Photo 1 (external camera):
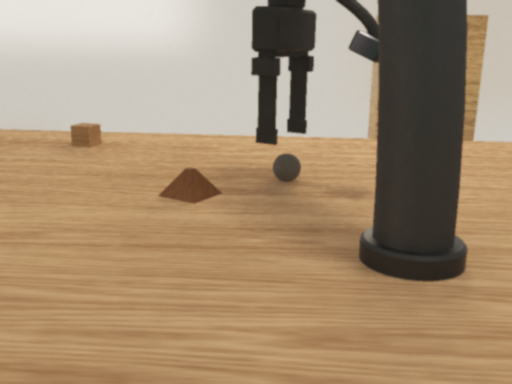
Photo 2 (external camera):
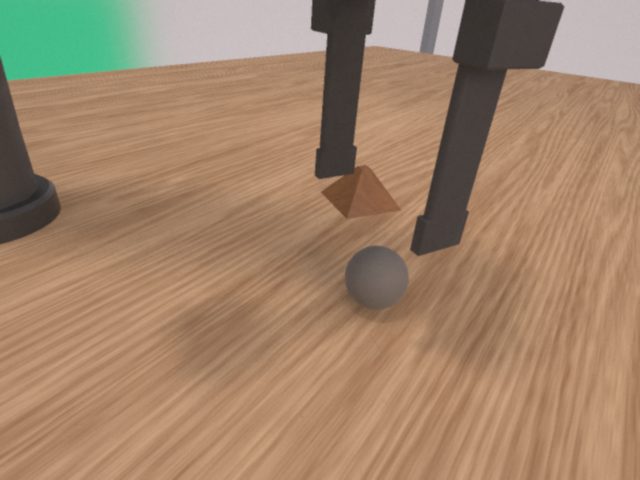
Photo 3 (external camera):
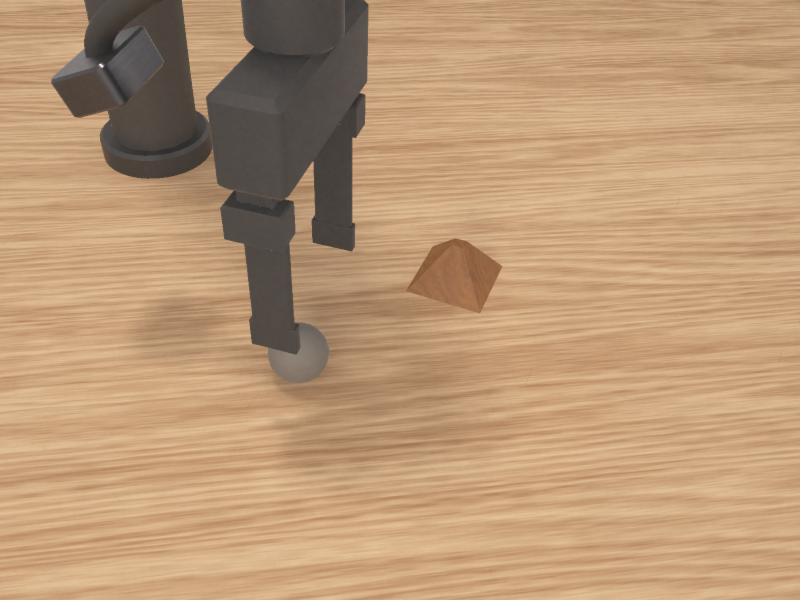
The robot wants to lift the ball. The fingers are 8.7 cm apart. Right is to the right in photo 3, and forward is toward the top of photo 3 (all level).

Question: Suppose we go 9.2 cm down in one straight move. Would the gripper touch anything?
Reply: Yes
